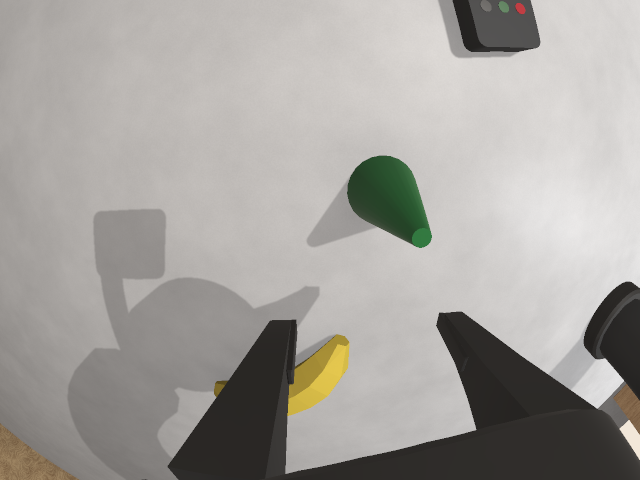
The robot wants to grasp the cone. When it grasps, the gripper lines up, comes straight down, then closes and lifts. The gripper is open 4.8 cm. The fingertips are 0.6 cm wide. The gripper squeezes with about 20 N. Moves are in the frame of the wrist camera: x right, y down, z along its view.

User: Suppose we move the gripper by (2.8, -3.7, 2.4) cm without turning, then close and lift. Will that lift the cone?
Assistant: Yes.

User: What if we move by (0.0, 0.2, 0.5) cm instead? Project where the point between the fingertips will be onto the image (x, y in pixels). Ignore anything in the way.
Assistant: (367, 324)

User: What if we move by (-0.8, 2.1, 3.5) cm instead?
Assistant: (337, 347)

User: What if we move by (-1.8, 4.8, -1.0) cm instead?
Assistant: (314, 457)

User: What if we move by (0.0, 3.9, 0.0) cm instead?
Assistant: (364, 422)

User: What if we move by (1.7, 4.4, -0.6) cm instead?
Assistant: (413, 437)

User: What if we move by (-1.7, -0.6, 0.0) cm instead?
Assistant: (317, 307)

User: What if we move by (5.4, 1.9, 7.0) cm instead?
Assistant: (439, 318)
